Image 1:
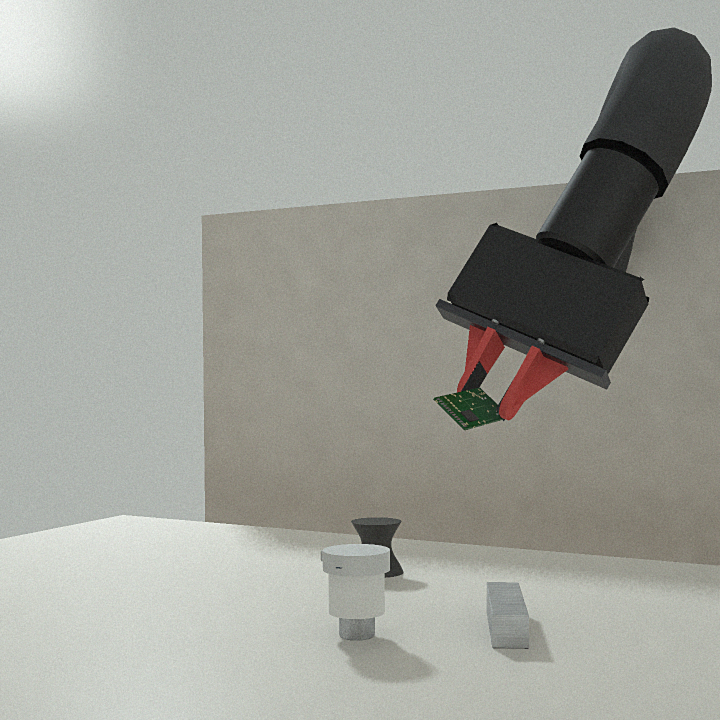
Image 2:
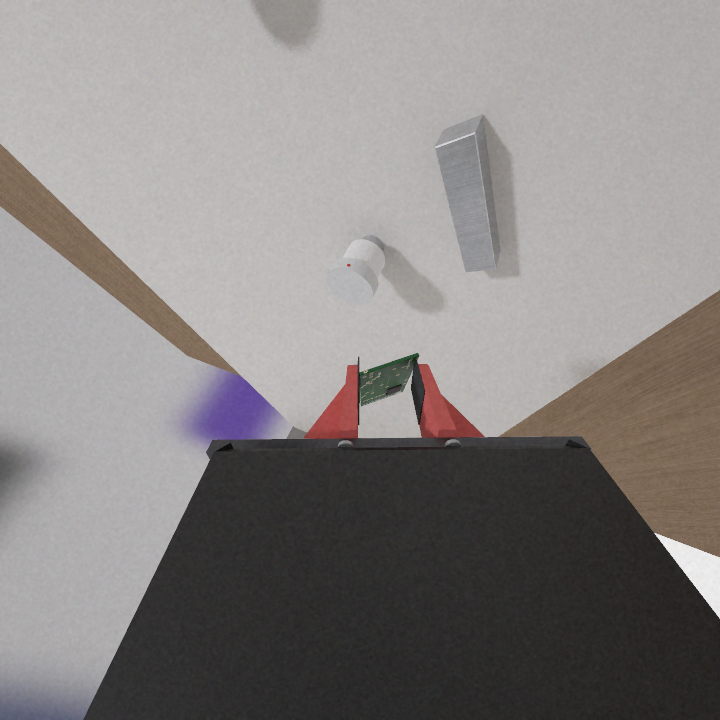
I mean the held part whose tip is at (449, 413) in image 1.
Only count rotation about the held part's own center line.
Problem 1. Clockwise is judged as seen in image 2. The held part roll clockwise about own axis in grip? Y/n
no

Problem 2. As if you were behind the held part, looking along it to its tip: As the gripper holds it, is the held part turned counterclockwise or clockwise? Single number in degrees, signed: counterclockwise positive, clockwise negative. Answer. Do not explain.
19

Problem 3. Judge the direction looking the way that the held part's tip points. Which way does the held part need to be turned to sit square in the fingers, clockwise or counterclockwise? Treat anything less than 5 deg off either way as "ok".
clockwise
